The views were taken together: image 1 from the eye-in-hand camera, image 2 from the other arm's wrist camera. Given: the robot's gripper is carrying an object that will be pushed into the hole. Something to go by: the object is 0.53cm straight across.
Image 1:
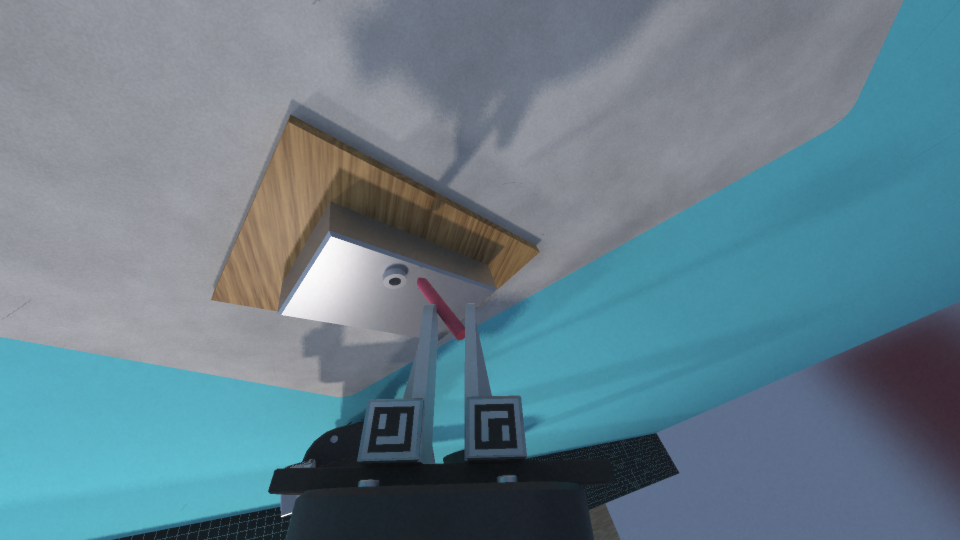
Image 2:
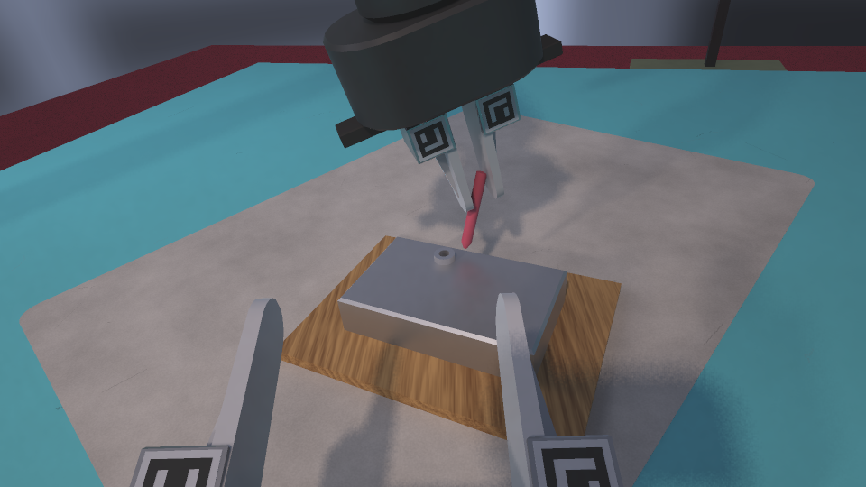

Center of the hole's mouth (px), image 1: (395, 281)
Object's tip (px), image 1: (419, 279)
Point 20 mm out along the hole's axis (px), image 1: (399, 318)
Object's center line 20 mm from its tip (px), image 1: (439, 305)
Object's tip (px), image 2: (465, 247)
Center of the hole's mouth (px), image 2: (444, 253)
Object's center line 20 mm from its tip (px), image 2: (473, 210)
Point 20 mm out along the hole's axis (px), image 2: (441, 219)
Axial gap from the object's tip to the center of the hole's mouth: 1 mm
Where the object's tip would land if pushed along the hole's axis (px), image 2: (465, 249)
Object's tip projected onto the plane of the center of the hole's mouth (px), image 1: (418, 277)

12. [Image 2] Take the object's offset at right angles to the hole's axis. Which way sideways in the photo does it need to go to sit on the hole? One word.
left

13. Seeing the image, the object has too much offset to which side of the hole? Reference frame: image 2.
The right

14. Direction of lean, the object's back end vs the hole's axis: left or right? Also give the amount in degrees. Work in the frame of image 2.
15° right

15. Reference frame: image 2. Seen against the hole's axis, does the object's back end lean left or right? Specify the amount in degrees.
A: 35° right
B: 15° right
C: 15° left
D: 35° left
B

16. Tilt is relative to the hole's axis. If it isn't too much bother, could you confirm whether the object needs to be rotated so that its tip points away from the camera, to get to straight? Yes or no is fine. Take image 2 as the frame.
Yes

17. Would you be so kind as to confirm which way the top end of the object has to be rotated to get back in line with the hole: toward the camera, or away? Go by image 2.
Toward

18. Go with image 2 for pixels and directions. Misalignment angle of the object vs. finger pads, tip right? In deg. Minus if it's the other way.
-32

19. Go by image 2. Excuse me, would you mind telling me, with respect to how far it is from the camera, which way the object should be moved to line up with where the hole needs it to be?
Nearer the camera
